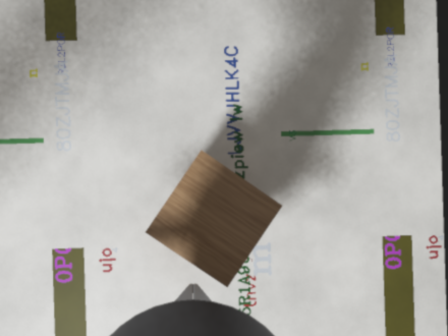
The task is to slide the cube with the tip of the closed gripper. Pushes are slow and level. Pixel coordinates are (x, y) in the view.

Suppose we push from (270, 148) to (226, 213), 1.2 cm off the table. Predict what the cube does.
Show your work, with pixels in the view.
In the view, it goes mostly down.
The center of mass is at (210, 213).
The push's line passes right of the center of mass.
Pushing down, right of the center of mass, turns it clockwise.
Answer: It slides, and turns clockwise by about 25° (seen from above).
